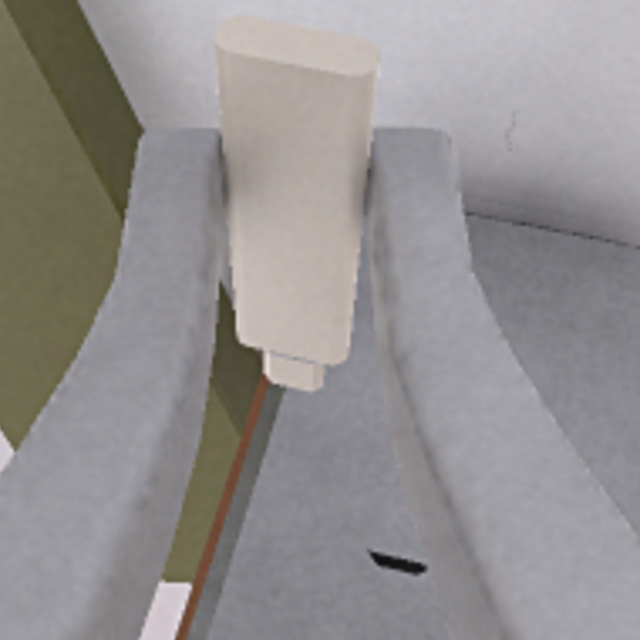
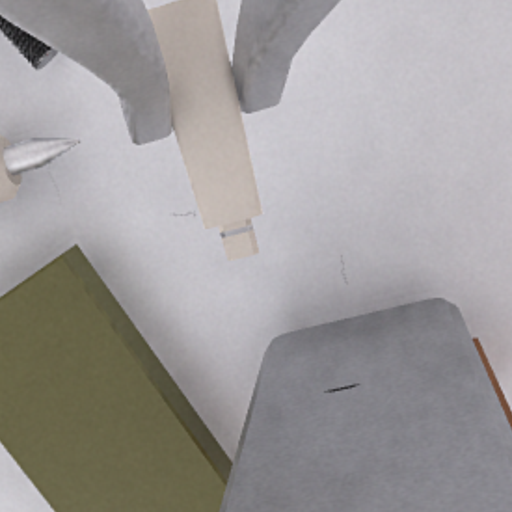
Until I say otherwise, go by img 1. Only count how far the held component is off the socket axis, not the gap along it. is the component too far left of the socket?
yes
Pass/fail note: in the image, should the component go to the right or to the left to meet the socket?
To the right
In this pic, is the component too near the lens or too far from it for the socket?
Too far
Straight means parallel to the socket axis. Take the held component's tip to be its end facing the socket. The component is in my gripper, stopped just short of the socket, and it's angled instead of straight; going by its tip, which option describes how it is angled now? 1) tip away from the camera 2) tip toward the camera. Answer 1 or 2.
2
